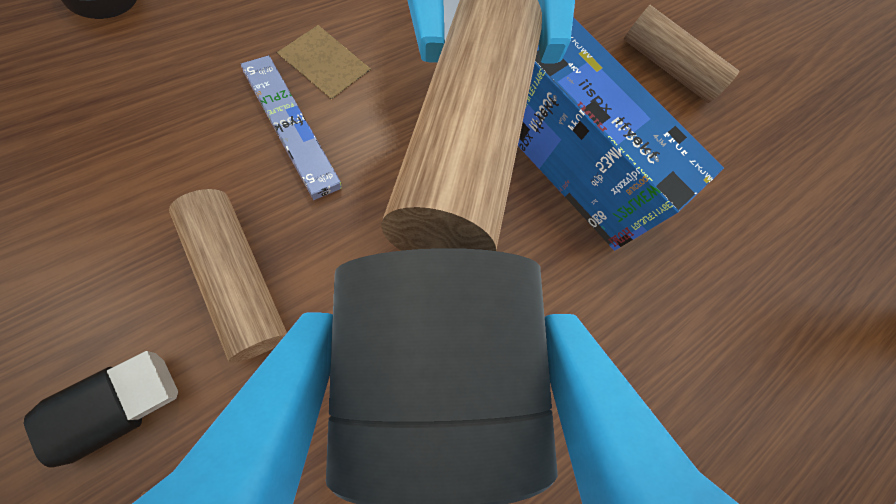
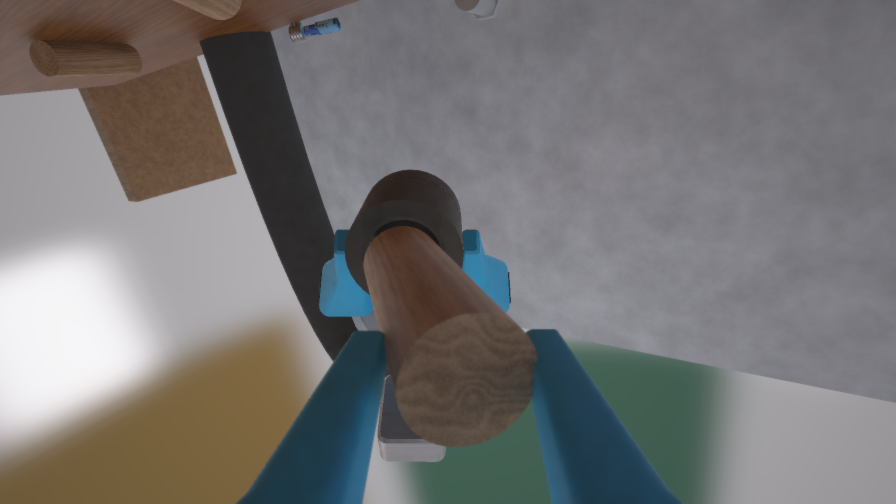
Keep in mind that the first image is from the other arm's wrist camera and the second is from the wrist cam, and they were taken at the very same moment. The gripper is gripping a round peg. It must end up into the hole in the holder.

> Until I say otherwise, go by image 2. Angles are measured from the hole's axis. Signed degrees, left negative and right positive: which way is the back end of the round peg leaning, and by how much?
+12°
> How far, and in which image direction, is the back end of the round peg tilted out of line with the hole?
12° to the right
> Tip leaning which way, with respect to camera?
Away from the camera.
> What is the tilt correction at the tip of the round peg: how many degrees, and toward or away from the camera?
15° toward the camera
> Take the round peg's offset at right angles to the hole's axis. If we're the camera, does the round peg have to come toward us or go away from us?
away from us
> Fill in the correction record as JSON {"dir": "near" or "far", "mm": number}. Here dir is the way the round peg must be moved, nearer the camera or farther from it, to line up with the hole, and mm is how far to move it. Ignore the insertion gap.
{"dir": "far", "mm": 1.3}
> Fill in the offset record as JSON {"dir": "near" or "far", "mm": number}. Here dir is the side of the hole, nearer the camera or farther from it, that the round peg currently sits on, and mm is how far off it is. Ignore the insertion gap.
{"dir": "near", "mm": 1.3}
